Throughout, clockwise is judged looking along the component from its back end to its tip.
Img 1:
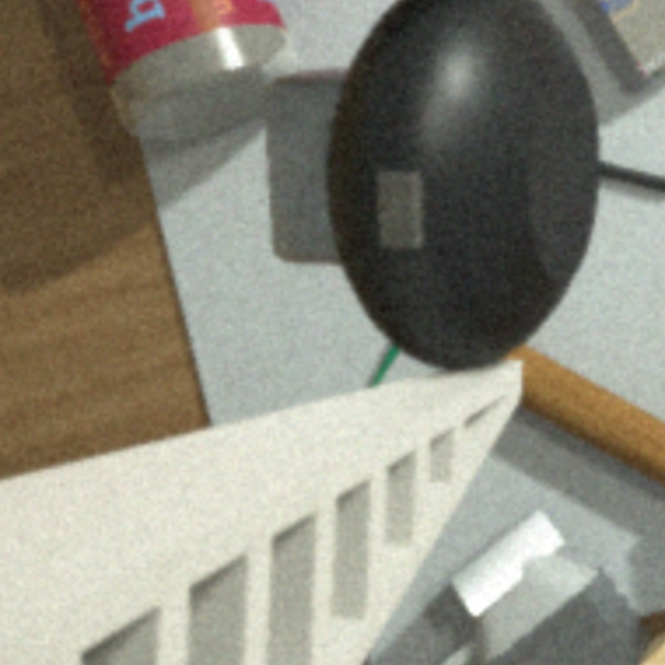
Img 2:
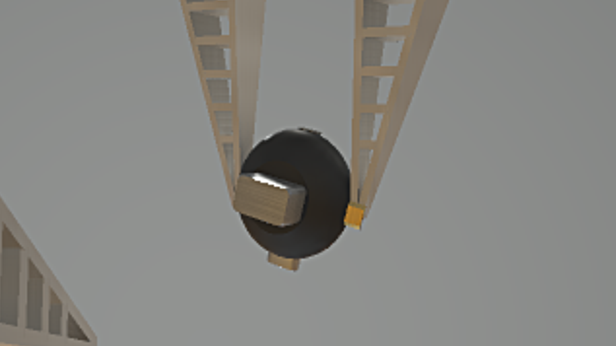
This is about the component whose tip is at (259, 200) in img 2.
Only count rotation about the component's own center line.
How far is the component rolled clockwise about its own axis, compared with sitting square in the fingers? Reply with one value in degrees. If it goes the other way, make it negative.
-11.0
